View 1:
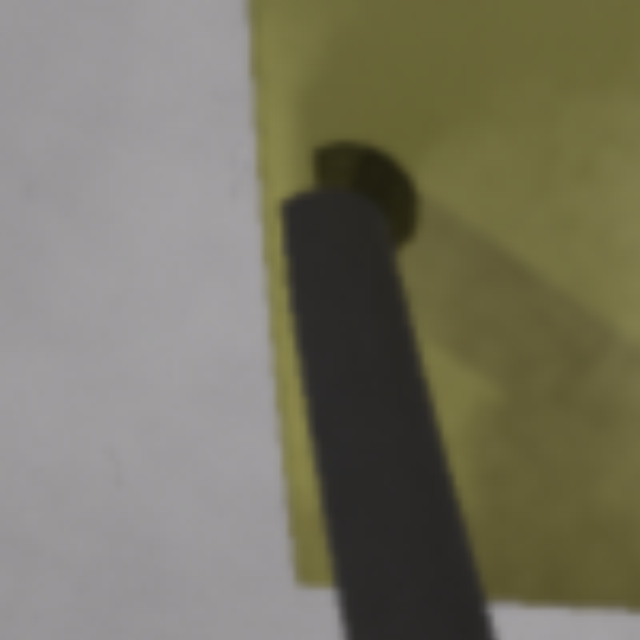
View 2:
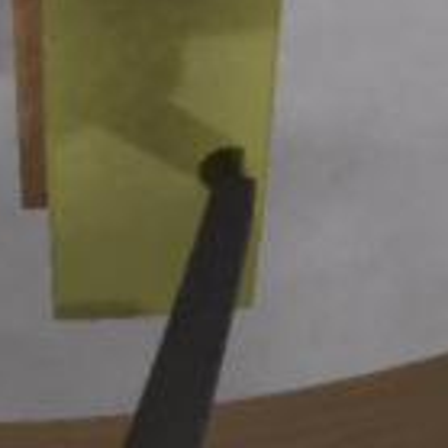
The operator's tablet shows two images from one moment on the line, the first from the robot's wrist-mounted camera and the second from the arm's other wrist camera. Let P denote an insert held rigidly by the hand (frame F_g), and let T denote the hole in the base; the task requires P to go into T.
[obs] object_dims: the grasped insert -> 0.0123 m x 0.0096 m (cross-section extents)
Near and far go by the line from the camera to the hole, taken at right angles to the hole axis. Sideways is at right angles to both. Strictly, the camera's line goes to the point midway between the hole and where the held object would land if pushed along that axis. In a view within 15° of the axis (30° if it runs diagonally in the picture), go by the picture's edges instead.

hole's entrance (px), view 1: (353, 204)
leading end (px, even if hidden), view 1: (321, 242)
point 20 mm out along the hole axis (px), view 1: (302, 310)
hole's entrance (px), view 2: (226, 170)
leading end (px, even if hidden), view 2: (238, 197)
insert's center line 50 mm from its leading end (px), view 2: (200, 346)
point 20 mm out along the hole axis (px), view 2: (245, 226)
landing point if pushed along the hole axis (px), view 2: (230, 172)
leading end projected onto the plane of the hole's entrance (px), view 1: (345, 196)
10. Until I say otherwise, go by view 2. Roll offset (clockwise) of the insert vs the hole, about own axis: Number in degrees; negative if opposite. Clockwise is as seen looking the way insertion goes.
0
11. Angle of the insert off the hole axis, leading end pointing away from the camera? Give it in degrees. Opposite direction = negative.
13
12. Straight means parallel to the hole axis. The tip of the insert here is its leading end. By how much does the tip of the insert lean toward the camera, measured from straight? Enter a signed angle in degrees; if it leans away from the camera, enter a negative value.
-13°
